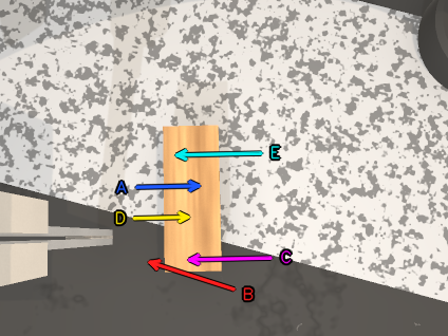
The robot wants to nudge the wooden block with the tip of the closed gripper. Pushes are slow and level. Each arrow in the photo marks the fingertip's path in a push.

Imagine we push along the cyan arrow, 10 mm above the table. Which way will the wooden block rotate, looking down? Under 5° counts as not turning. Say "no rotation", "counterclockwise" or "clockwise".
counterclockwise
